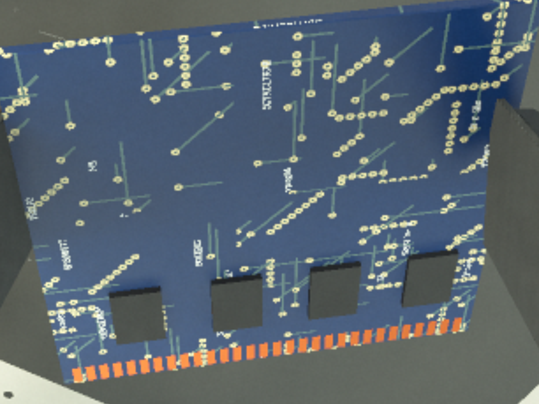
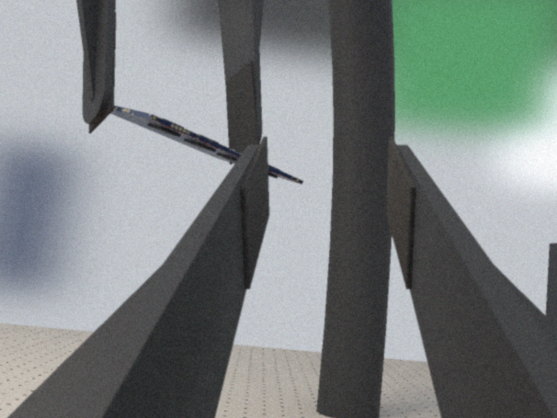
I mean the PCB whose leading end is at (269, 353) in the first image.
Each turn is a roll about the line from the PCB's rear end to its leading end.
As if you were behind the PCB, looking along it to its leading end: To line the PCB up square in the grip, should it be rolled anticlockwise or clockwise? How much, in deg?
Clockwise, 9°
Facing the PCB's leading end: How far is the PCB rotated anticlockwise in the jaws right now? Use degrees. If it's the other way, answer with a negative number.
-9
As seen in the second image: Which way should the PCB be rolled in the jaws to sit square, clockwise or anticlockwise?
Anticlockwise
